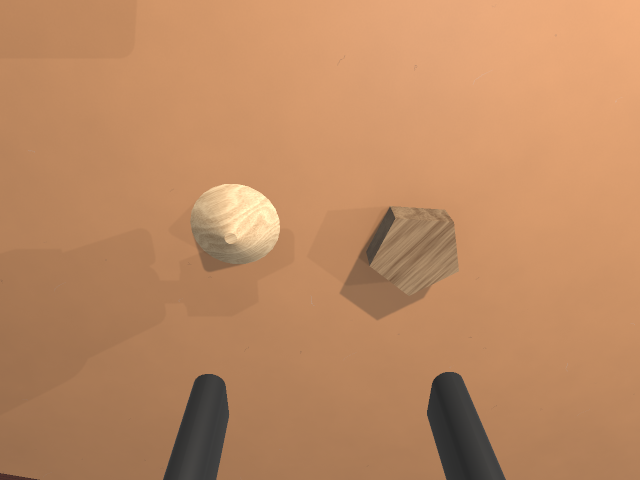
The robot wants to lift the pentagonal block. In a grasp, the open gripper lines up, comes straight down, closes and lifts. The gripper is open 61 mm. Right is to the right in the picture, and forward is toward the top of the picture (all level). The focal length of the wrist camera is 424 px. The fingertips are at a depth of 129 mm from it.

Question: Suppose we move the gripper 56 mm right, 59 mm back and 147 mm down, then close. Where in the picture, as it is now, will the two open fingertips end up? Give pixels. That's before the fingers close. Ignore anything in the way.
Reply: (356, 286) and (445, 286)

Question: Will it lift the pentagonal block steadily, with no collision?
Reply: No
